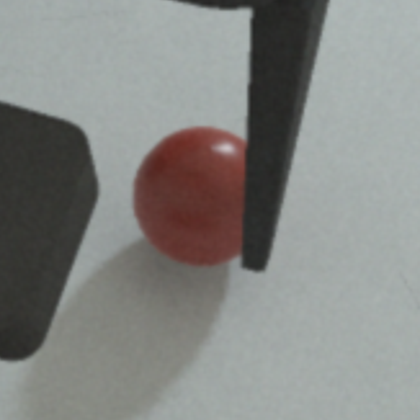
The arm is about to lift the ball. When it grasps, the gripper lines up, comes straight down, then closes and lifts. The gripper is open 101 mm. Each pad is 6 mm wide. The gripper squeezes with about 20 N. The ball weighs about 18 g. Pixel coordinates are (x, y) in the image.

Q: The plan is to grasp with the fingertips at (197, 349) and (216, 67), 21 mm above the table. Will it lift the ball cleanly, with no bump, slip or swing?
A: Yes.
